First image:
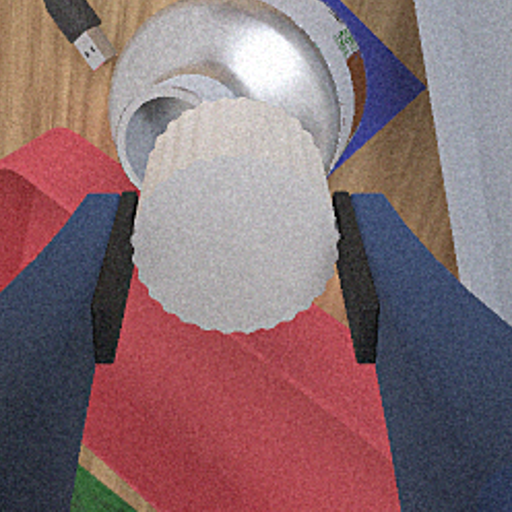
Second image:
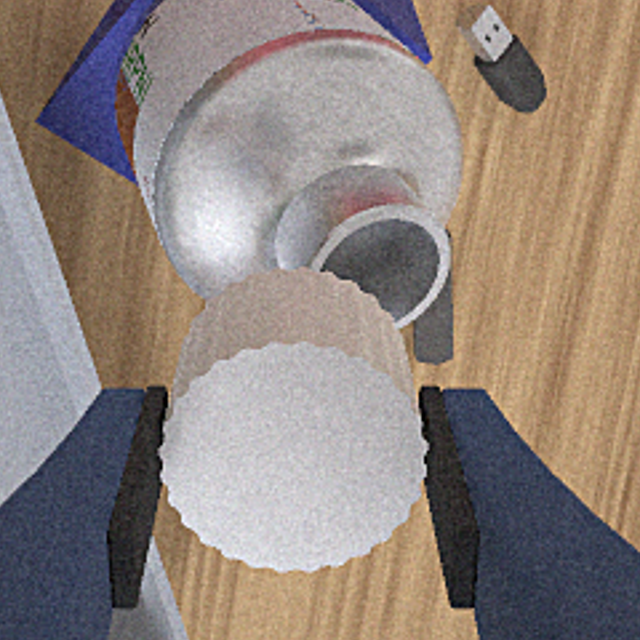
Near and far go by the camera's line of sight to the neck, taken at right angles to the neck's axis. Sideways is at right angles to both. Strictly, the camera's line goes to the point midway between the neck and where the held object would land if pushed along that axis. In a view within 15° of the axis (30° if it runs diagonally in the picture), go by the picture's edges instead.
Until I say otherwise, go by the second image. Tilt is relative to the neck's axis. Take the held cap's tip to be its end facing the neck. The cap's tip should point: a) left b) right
a

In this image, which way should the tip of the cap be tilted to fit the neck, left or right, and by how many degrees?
Left, 12 degrees

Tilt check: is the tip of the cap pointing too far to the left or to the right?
right

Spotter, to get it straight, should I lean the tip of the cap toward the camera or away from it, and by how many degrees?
Toward the camera, 19°

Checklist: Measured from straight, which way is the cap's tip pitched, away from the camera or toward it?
The tip is pitched 19° away from the camera.

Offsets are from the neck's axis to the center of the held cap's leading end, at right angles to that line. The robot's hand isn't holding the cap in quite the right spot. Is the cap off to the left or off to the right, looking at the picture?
It's off to the left.
